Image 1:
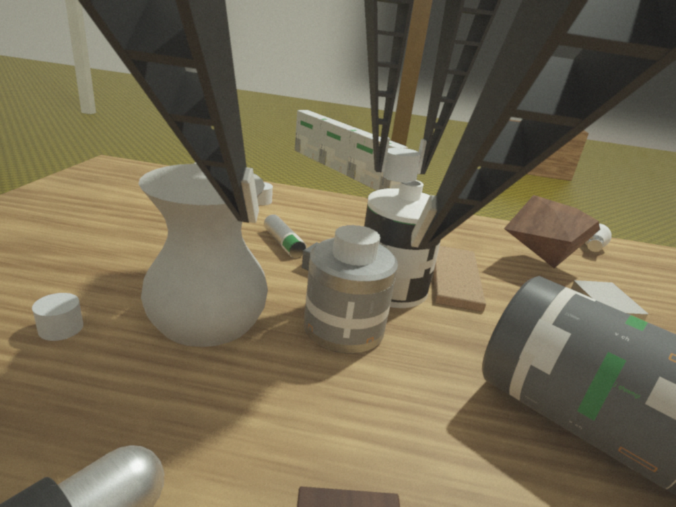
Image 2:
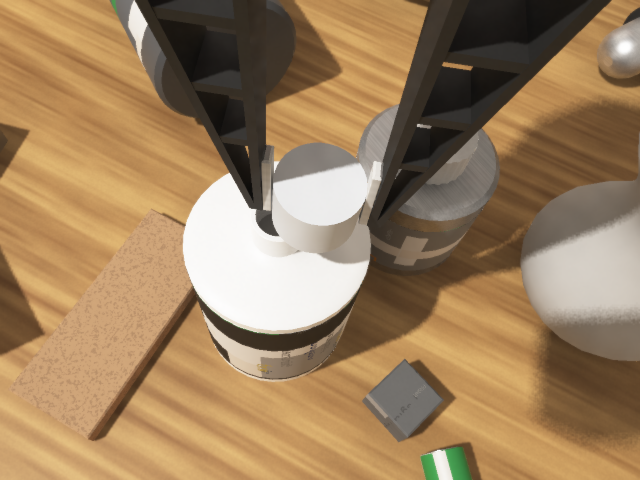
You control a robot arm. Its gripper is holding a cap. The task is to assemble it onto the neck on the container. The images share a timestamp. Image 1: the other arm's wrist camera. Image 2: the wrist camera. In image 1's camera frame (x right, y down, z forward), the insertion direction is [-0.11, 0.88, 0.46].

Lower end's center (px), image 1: [399, 177]
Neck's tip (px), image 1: [411, 182]
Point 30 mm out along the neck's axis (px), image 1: [421, 133]
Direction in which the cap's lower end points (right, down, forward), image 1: [-0.08, 0.90, 0.43]
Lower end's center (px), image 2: [314, 214]
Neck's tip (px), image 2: [278, 215]
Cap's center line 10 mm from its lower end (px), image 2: [318, 194]
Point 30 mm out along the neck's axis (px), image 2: [280, 142]
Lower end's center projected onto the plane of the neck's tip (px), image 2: [313, 220]
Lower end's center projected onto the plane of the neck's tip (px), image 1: [398, 182]

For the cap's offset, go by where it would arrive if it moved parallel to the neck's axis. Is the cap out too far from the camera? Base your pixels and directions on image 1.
No

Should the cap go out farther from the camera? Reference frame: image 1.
Yes
